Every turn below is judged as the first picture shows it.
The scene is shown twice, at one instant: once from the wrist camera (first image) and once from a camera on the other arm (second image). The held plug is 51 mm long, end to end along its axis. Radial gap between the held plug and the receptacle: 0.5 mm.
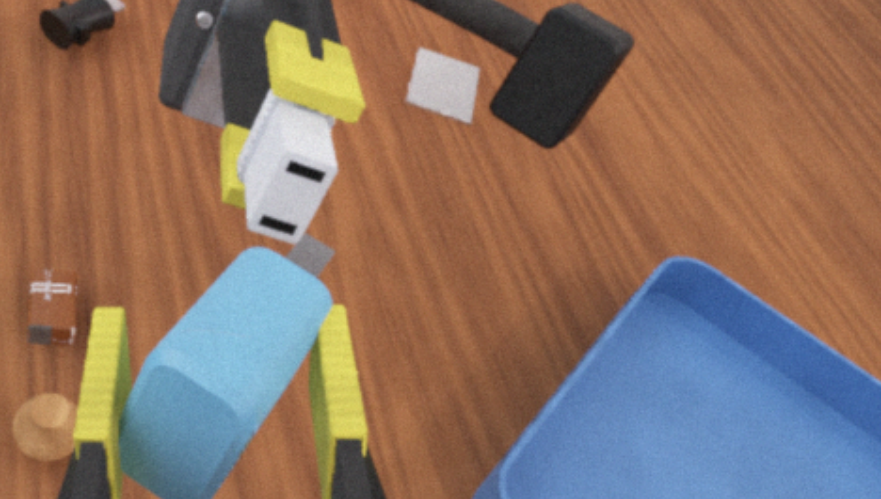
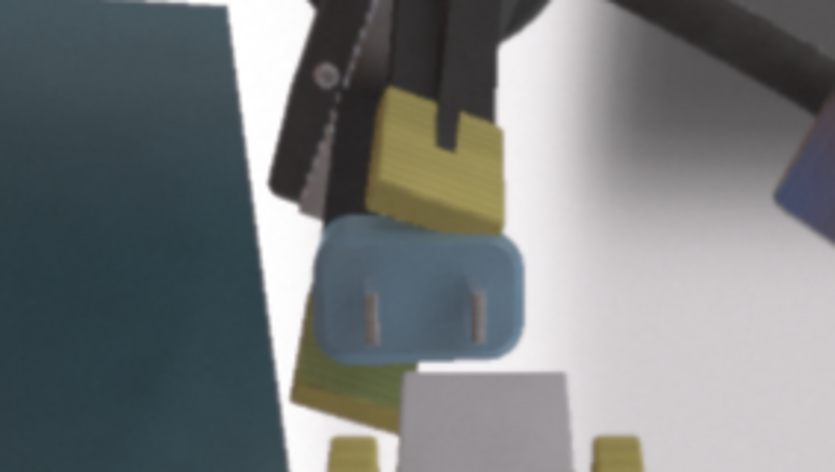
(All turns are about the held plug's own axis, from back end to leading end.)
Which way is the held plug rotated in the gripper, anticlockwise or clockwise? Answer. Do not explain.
Clockwise

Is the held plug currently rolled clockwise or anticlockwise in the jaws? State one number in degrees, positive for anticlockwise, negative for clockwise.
-22
